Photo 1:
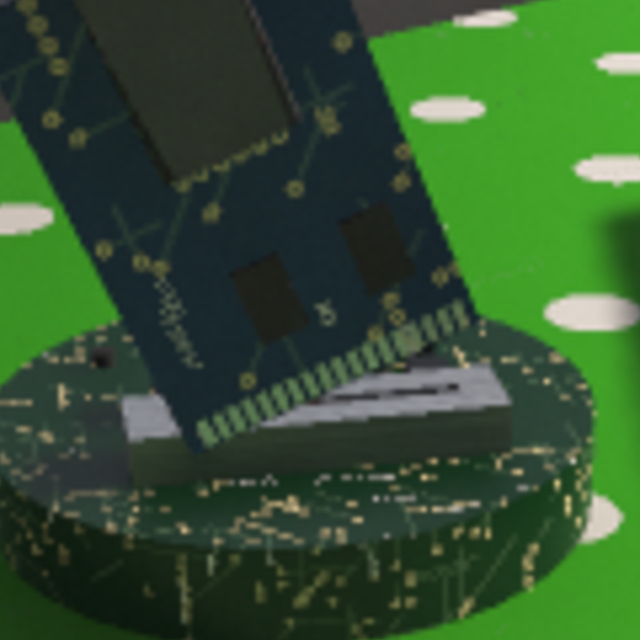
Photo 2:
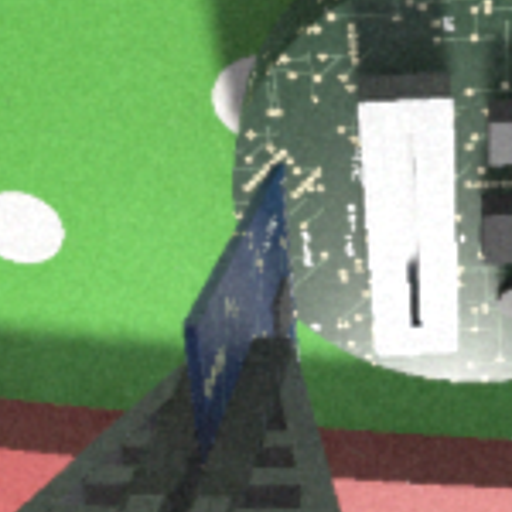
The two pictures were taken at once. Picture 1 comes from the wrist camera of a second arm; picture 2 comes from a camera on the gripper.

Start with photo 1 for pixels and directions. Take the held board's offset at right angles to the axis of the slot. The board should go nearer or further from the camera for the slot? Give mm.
Further, 18.4 mm.

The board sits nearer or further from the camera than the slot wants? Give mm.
Nearer, 18.4 mm.

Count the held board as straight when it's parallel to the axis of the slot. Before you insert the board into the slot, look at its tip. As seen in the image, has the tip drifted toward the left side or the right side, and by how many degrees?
The right side, 21 degrees

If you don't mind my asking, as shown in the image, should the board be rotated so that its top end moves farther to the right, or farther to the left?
Its top end should move 21° farther to the right.

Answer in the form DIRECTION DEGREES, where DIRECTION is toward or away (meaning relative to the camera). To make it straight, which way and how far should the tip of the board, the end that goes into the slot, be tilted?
toward 6

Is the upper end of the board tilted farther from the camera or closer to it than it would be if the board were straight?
closer
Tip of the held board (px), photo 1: (334, 387)
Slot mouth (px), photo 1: (314, 401)
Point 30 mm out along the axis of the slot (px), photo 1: (307, 180)
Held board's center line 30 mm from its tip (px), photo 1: (236, 176)
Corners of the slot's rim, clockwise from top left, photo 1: (165, 411), (457, 384), (461, 390), (167, 418)
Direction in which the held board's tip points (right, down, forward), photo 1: [0.39, 0.71, 0.58]
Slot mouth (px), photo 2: (411, 238)
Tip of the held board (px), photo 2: (288, 288)
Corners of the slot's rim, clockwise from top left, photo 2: (399, 133), (414, 133), (422, 329), (409, 329)
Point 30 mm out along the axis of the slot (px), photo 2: (421, 383)
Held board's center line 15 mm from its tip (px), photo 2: (274, 329)
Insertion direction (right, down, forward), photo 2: [-0.06, -0.65, 0.76]
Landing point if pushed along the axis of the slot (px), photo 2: (291, 244)
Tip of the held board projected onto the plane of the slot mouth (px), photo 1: (336, 460)
